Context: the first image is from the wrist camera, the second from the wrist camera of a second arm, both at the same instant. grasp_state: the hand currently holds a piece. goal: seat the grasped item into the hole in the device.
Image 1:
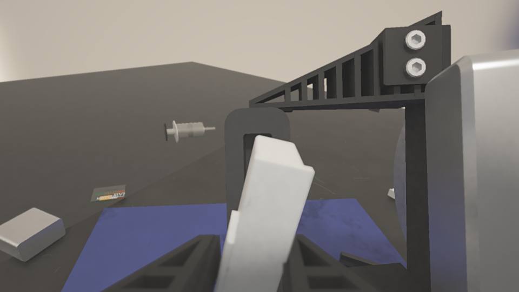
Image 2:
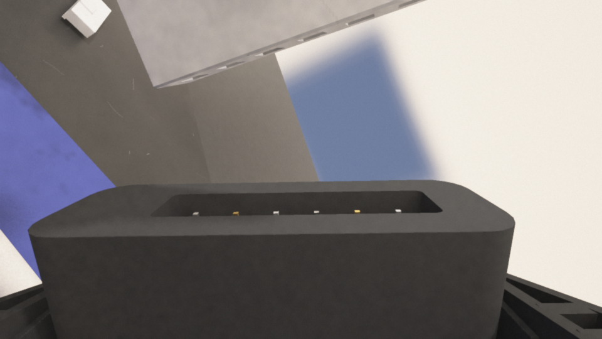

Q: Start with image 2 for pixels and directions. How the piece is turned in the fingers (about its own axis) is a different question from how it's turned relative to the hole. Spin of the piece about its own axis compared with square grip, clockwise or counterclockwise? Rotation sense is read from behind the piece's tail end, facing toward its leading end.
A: clockwise
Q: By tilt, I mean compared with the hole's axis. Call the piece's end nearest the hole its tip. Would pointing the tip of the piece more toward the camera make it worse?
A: No
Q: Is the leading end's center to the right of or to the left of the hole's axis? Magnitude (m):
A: 0.0001 m left
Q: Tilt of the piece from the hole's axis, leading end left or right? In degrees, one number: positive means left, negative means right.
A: -15
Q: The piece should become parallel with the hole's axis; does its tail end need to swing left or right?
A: right
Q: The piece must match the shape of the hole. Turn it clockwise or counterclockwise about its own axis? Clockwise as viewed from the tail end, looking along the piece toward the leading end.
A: counterclockwise
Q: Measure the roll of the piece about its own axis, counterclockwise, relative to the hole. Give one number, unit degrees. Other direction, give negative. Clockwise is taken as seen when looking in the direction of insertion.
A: -15
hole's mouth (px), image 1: x=259, y=197
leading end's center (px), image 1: x=255, y=218
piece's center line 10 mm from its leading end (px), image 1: x=254, y=247
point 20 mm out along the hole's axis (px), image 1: x=254, y=216
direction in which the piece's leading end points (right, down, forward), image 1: [0.00, -0.29, 0.96]
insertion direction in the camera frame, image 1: [0.05, -0.03, 1.00]
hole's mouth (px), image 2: x=296, y=202
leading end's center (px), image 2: x=290, y=44
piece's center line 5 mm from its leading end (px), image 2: x=278, y=2
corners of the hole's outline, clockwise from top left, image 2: x=147, y=217, x=175, y=194, x=420, y=190, x=445, y=212
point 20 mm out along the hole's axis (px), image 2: x=291, y=57
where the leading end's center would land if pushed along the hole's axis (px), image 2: x=295, y=203
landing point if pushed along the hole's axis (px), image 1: x=259, y=197
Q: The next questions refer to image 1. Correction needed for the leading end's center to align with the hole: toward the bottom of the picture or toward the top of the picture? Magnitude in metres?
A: 0.0001 m up
